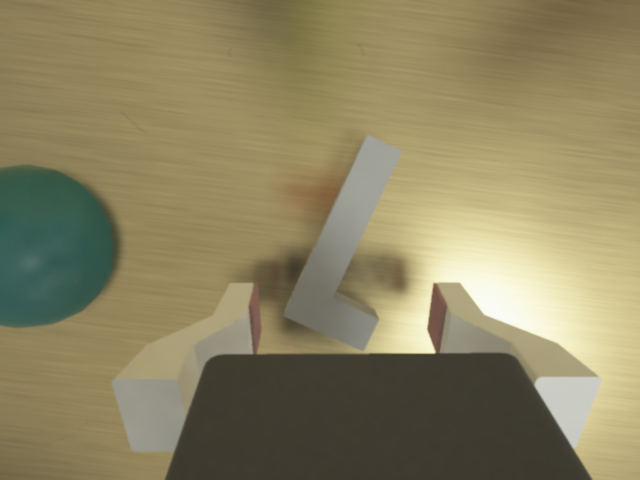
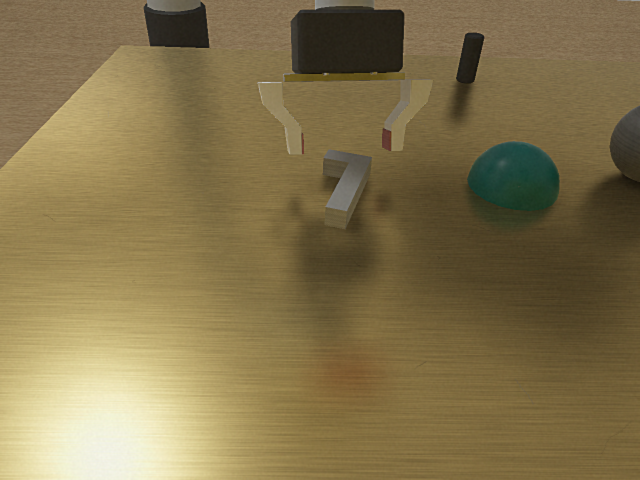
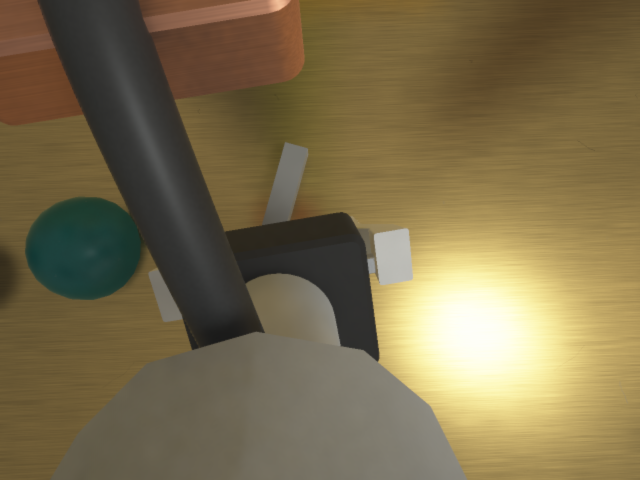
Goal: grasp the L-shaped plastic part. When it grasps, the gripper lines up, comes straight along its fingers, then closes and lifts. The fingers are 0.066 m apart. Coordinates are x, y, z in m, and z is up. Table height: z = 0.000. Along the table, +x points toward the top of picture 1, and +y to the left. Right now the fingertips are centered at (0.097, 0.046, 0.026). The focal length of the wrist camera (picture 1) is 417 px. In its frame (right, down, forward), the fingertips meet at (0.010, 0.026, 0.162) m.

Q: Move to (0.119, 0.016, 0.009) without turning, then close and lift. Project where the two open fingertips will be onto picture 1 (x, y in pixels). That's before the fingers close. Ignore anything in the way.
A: (335, 245) and (491, 244)

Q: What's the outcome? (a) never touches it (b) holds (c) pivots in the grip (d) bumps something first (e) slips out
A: d
